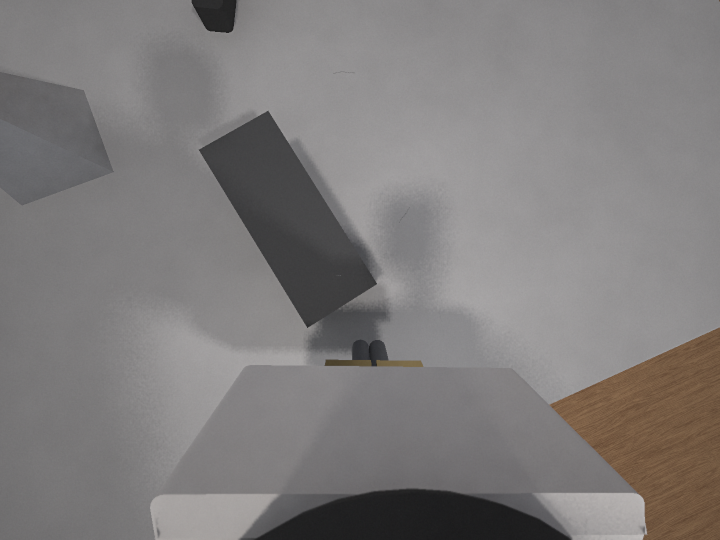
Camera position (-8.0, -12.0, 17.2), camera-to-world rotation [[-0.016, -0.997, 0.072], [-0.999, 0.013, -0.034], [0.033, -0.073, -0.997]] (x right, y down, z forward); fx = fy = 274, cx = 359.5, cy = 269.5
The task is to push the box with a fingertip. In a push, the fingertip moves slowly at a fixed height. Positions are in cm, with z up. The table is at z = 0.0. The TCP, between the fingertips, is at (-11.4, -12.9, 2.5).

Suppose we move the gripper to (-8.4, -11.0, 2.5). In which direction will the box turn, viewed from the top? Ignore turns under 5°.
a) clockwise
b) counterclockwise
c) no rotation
c

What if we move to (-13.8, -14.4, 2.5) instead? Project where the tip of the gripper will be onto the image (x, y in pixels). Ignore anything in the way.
(397, 400)

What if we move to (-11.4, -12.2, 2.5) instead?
(354, 355)
